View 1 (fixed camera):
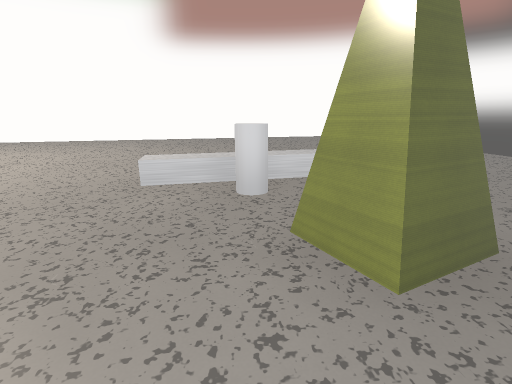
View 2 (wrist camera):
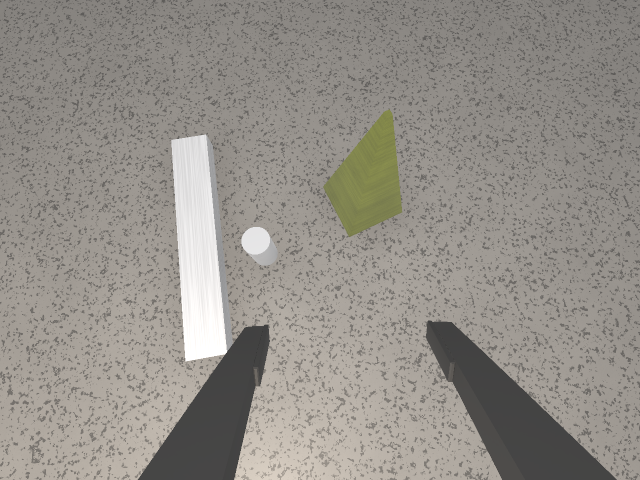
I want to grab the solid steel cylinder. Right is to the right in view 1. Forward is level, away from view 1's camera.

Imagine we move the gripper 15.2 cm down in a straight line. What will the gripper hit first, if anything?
Nothing
